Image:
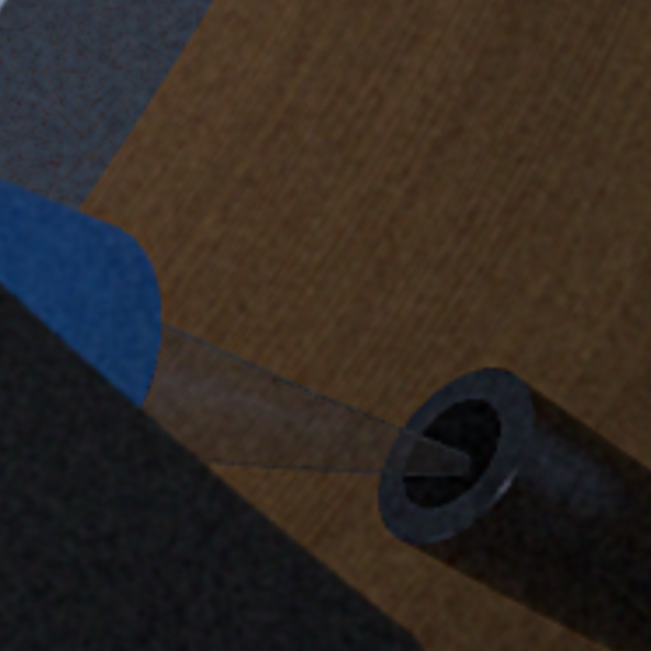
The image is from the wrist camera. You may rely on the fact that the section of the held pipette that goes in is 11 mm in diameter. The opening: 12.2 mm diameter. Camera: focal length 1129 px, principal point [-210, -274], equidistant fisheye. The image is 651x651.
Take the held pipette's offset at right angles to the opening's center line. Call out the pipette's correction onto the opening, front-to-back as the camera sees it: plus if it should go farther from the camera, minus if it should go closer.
+5 mm
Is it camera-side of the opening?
Yes.
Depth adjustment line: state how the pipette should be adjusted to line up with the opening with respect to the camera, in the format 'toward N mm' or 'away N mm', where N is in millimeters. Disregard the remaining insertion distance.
away 5 mm
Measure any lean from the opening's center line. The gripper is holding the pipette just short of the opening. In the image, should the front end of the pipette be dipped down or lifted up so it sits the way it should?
down
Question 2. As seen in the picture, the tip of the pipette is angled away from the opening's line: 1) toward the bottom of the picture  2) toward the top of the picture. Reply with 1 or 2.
2
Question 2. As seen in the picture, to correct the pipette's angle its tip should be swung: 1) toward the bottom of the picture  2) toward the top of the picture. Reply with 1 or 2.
1
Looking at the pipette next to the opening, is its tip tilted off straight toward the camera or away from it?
Its tip is tilted off away from the camera.
